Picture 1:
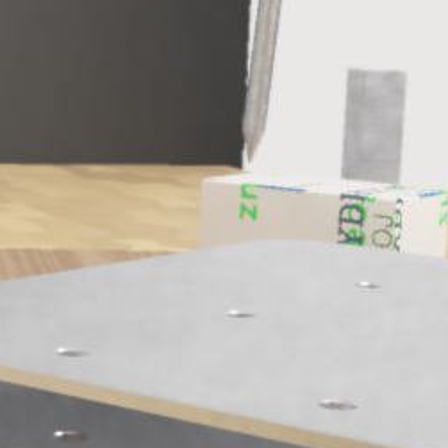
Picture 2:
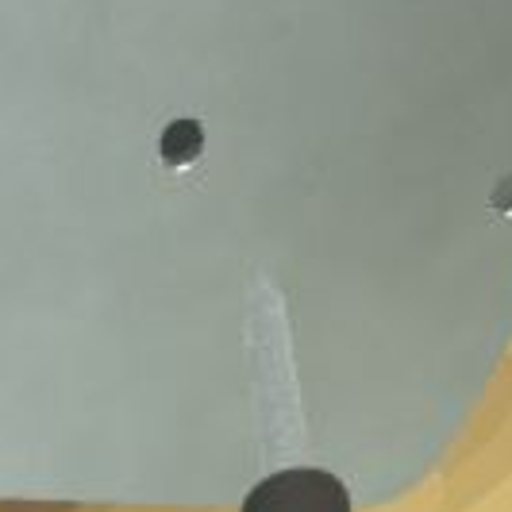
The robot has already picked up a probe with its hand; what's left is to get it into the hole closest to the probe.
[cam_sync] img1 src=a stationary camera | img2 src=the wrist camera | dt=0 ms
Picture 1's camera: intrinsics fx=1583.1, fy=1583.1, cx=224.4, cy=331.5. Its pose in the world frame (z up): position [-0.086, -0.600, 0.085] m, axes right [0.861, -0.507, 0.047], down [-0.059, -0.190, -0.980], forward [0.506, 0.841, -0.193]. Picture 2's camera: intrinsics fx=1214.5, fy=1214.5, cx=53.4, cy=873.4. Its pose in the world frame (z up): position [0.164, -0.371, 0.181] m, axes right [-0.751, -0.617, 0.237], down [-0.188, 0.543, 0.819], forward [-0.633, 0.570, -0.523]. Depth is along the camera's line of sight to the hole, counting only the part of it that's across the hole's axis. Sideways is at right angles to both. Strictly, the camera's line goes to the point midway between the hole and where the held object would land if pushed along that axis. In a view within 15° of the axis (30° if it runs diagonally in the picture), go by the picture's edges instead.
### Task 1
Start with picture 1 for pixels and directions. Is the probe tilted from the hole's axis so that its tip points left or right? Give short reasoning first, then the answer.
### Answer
Tip at (249, 163)
20 mm back along its center line: (262, 59)
If it were straight, that would be at (254, 56)
The difference has a component of 8.1 px right
At about 5.3 px/mm, that's 8.1 / 5.3 = 1.5 mm
Its tail end leans asin(1.5 / 20) = 4° that way, so its tip points left
=> left
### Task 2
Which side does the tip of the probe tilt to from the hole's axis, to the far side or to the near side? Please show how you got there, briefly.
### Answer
If it were straight, the probe would be seen about 85° from end-on
It's seen about 98° from end-on
Its tail end leans 98 - 85 = 13° to the far side, so its tip points to the near side
=> near side
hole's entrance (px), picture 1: (241, 314)
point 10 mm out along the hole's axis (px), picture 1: (243, 263)
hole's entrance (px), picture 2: (181, 144)
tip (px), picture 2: (257, 272)
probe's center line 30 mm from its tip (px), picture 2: (284, 445)
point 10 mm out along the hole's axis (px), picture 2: (205, 185)
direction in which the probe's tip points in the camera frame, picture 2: [0.00, -0.84, 0.54]
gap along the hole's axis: 29.3 mm
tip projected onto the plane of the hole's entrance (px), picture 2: (182, 143)
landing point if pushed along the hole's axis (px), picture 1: (242, 314)
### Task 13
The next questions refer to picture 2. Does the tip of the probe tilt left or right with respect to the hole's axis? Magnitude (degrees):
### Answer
right, 11 deg
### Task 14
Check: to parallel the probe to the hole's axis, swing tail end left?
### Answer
no
